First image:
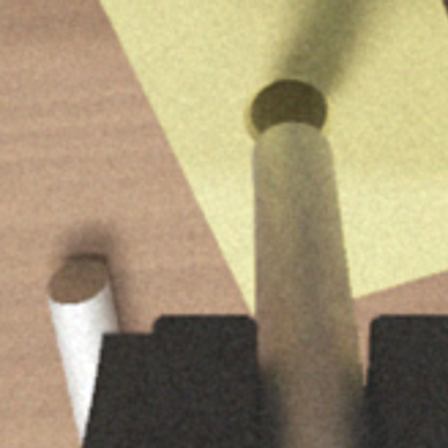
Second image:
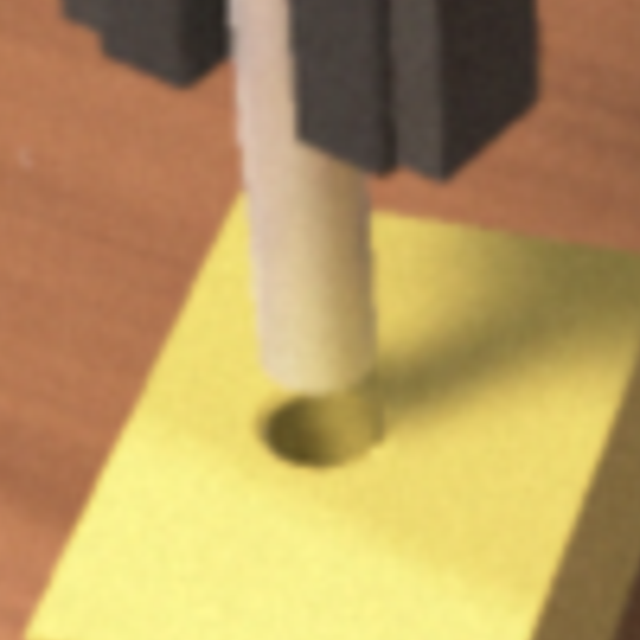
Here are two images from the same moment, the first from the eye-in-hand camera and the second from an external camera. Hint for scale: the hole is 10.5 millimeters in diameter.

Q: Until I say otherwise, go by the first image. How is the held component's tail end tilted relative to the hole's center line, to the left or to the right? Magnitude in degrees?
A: right, 1°

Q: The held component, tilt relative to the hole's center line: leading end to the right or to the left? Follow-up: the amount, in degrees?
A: left, 1°

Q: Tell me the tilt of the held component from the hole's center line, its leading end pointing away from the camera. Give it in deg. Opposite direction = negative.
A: -1

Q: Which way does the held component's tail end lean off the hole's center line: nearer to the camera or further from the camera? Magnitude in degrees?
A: further, 1°
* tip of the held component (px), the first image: (292, 156)
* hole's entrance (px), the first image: (289, 116)
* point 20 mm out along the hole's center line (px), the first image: (295, 225)
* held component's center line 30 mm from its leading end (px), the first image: (309, 368)
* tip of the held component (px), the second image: (318, 352)
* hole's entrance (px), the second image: (323, 422)
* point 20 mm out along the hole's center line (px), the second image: (311, 241)
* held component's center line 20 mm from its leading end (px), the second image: (306, 170)
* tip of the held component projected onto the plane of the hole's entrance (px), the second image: (323, 422)
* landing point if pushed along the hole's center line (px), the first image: (289, 117)
